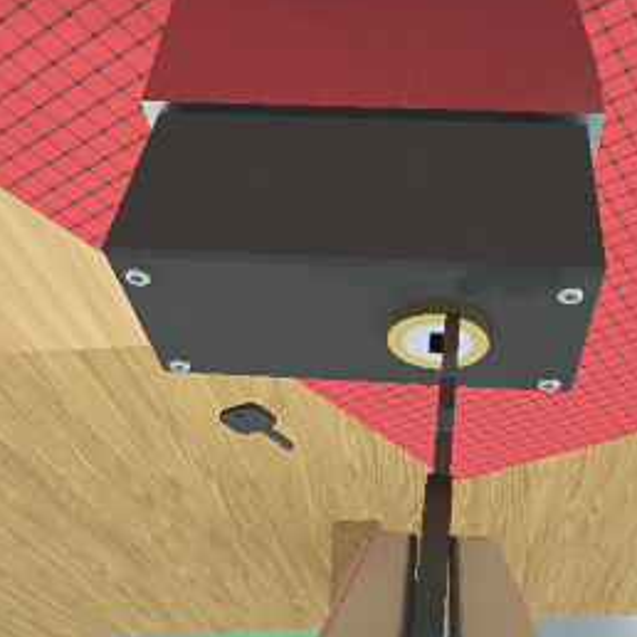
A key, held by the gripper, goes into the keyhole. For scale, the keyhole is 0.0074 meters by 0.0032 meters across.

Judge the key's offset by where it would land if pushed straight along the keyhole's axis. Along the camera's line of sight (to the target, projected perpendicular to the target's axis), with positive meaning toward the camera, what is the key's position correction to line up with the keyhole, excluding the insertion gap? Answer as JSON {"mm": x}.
{"mm": -11.4}

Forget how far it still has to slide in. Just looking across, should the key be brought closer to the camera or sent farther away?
farther away

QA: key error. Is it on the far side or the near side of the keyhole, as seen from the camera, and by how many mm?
Near side, 11.4 mm

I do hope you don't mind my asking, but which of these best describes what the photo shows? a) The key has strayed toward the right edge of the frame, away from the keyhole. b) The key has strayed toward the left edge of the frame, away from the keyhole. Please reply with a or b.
a

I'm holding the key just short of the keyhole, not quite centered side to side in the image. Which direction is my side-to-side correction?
Leftward.

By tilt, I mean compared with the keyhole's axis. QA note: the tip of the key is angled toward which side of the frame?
Right

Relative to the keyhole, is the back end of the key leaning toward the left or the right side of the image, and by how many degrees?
Toward the left side, 2 degrees

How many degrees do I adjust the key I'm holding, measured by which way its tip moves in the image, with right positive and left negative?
-2°
